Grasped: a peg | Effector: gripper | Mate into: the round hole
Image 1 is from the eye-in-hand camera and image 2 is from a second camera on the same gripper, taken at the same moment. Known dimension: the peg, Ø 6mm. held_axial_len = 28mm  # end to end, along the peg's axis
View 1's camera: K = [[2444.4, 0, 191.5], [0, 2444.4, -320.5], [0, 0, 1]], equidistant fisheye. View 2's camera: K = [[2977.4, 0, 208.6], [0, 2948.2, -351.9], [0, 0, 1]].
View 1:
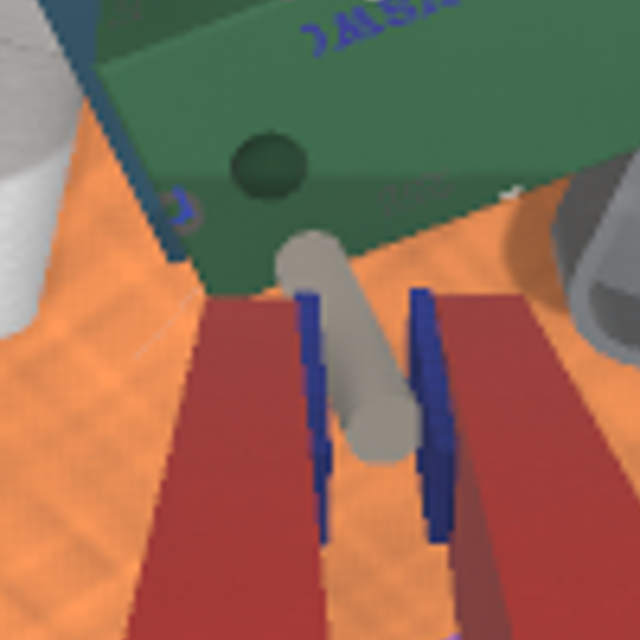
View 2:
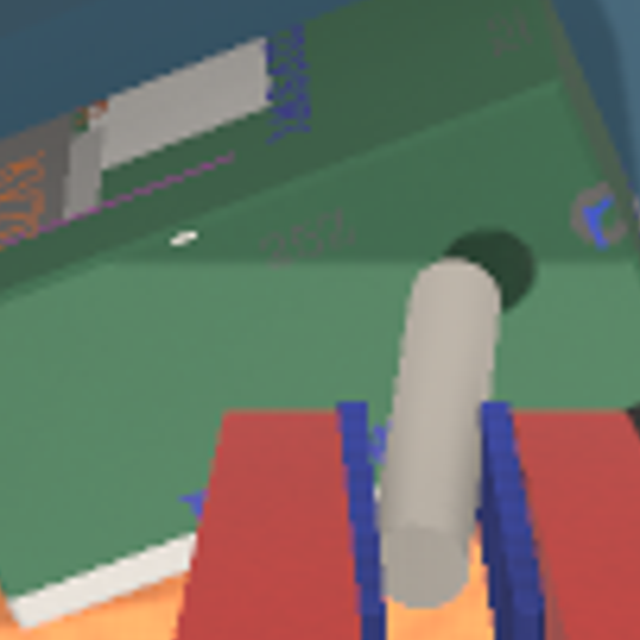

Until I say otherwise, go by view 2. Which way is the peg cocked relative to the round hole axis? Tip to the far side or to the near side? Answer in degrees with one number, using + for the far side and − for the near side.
-2

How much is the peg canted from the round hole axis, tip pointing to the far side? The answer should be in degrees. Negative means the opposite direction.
-2

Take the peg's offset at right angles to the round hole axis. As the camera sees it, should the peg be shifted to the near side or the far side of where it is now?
the far side

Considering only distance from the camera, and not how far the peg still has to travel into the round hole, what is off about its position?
It is too close to the camera

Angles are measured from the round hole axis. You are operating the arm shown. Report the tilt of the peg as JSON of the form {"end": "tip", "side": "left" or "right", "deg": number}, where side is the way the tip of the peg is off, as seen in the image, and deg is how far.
{"end": "tip", "side": "right", "deg": 9}

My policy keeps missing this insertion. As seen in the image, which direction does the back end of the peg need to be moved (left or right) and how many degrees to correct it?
Right, 9 degrees
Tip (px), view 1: (310, 263)
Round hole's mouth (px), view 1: (269, 168)
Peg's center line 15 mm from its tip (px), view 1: (347, 346)
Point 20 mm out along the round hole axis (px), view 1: (276, 286)
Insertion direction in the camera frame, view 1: [0.00, -0.29, 0.96]
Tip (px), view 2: (455, 298)
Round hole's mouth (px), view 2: (487, 272)
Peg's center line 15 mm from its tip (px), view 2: (437, 431)
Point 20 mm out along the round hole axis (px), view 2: (515, 424)
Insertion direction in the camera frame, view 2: [0.00, -0.29, 0.96]
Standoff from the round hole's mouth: 10.2 mm
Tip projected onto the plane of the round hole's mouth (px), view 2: (444, 226)
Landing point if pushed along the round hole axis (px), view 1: (305, 204)

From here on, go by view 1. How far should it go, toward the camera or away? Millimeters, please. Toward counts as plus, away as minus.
+3.9 mm
